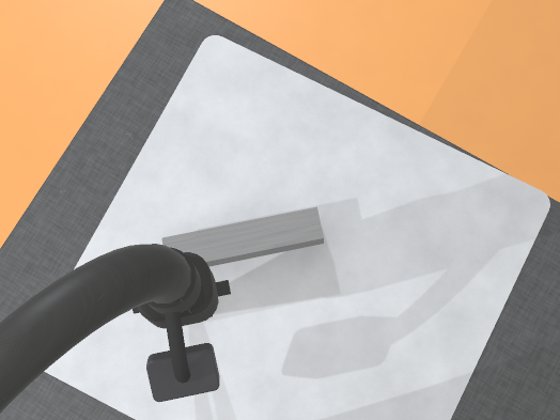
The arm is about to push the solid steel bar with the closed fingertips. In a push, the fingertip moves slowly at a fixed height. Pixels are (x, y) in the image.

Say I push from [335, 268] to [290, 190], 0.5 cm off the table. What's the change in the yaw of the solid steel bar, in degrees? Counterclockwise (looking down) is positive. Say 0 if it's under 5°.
42
